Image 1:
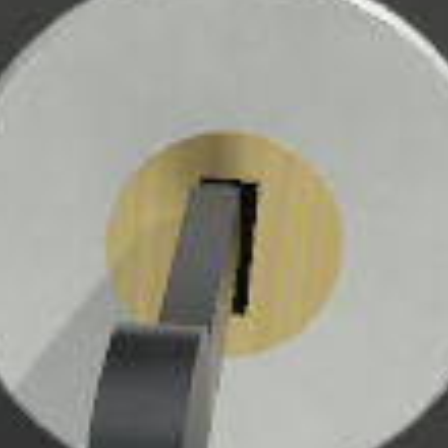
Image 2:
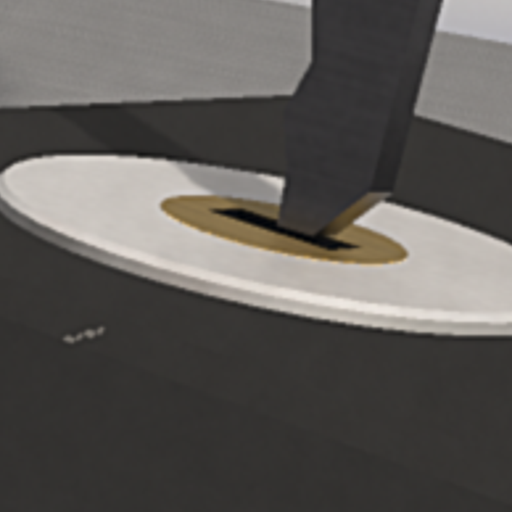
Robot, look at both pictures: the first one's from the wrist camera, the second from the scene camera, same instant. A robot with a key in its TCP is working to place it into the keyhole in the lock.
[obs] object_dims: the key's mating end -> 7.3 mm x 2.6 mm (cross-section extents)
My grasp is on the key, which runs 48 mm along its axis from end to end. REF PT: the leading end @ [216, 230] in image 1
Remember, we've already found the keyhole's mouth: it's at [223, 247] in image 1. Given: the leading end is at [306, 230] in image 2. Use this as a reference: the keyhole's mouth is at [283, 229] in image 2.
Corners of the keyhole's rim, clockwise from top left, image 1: [200, 176], [260, 181], [246, 316], [188, 312]
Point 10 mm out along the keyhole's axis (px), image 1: [221, 316]
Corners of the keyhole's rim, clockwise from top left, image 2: [205, 210], [239, 208], [363, 248], [329, 251]
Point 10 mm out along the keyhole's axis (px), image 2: [326, 46]
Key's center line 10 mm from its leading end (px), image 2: [353, 45]
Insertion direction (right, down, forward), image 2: [-0.16, 0.93, 0.32]
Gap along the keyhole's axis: 0.2 mm
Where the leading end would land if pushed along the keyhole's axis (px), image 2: [305, 234]
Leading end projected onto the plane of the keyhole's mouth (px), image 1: [217, 228]

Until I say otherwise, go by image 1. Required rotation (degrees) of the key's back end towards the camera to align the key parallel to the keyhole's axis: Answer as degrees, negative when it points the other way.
1

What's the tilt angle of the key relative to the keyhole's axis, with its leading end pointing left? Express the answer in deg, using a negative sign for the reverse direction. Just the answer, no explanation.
-3

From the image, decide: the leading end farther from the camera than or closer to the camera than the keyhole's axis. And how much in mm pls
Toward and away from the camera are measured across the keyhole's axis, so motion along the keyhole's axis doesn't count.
1.1 mm closer

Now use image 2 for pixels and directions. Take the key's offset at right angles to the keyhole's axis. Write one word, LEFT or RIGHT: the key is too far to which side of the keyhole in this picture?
RIGHT

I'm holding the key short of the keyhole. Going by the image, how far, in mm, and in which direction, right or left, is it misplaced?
1.2 mm, right
